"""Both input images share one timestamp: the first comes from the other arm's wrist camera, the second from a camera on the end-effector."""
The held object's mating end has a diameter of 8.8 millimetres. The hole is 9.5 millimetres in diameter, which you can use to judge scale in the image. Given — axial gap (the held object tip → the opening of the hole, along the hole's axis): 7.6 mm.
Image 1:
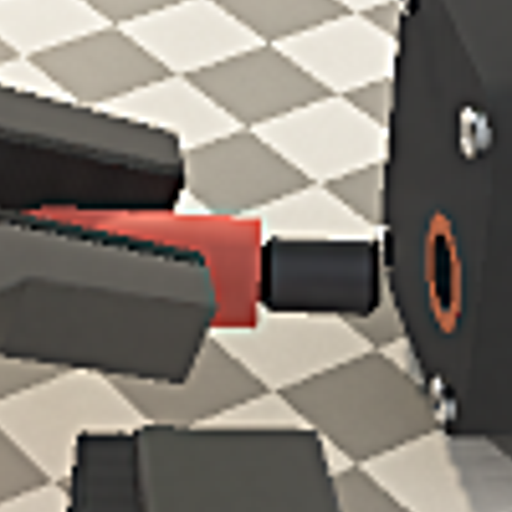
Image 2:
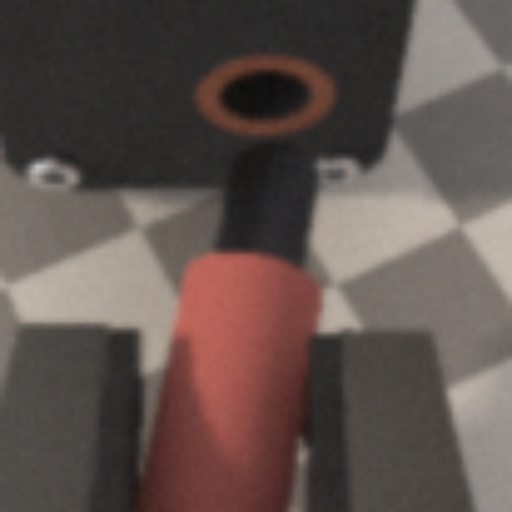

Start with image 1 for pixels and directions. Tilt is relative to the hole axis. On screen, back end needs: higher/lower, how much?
Lower, 7°
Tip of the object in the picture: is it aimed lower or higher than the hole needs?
lower
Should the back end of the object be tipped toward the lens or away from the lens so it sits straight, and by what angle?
Toward the lens, 9°
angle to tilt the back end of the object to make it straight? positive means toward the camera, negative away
+9°
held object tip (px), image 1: (380, 279)
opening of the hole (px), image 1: (443, 272)
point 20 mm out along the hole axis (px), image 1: (273, 282)
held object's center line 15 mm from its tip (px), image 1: (250, 272)
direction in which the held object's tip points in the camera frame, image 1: [0.99, 0.04, -0.14]
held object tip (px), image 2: (278, 159)
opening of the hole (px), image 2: (265, 96)
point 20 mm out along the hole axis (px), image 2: (273, 274)
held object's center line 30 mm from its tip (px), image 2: (223, 450)
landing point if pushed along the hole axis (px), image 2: (275, 94)
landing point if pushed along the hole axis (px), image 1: (445, 275)
